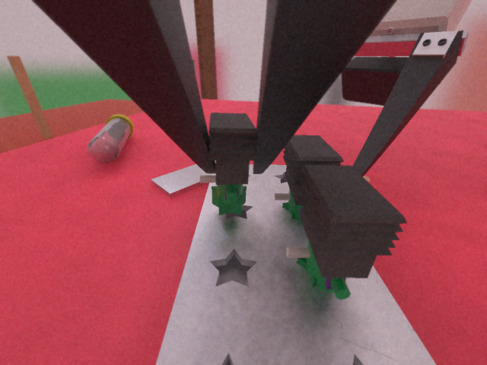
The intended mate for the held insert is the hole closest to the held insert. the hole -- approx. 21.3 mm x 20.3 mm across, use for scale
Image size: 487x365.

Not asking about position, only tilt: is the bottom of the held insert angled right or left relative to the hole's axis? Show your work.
Bottom at x=229, y=206
50 mm back along its center line: x=231, y=120
If it were straight, that would be at x=226, y=120
The difference has a component of 4.5 px right
At about 2.1 px/mm, that's 4.5 / 2.1 = 2.1 mm
Its top leans asin(2.1 / 50) = 2° that way, so its bottom points left
Final answer: left
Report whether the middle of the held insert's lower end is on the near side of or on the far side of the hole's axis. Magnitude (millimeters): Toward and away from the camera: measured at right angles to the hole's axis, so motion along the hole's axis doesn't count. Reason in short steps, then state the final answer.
Bottom at x=229, y=206, hole at x=236, y=209
Gap along the axis ≈ 3.6 mm
Pushed straight in, it lands at x=229, y=211
Its miss has a component of 2.0 px to the near side
Scale that way ≈ 0.99 px/mm
Offset = 2.0 / 0.99 = 2.0 mm
Final answer: 2.0 mm to the near side
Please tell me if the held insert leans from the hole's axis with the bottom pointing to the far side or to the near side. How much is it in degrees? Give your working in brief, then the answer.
If it were straight, the held insert would be seen about 55° from end-on
It's seen about 56° from end-on
Its top leans 56 - 55 = 1° to the far side, so its bottom points to the near side
Final answer: 1° to the near side
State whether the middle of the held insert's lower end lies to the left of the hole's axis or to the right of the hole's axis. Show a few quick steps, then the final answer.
Bottom at x=229, y=206, hole at x=236, y=209
Gap along the axis ≈ 3.6 mm
Pushed straight in, it lands at x=229, y=211
Its miss has a component of 7.0 px left
Scale that way ≈ 1.67 px/mm
Offset = 7.0 / 1.67 = 4.2 mm
Final answer: left
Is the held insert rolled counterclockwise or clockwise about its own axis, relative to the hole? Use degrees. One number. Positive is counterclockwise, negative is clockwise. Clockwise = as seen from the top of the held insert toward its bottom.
7
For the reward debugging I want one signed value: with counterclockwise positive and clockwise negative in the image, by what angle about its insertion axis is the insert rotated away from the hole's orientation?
7°
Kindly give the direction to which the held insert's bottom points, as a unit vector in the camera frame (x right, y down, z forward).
[-0.05, 0.88, 0.47]
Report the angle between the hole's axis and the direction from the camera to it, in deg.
54
